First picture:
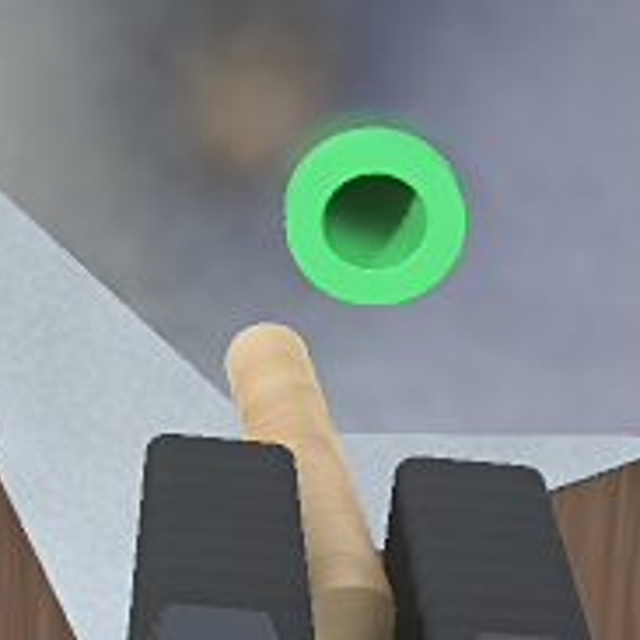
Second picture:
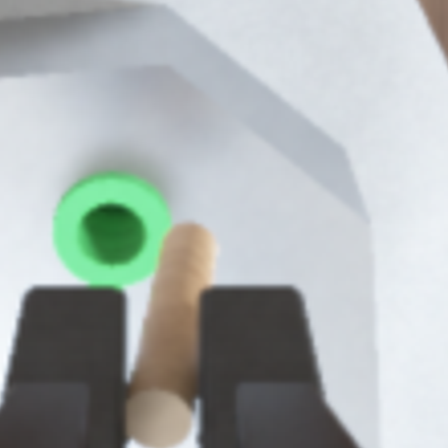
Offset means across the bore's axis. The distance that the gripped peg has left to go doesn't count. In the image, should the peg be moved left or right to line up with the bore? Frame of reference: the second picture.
Left
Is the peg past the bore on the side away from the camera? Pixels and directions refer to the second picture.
No
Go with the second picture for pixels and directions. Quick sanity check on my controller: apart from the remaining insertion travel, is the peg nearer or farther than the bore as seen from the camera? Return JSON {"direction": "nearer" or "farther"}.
{"direction": "nearer"}
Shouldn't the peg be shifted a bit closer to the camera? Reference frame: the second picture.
No
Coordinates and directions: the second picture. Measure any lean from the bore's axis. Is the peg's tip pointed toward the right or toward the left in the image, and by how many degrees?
Toward the right, 5.8°
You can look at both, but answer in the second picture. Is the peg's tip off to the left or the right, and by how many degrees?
The right, 5.8°
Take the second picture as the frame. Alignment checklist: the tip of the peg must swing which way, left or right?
left
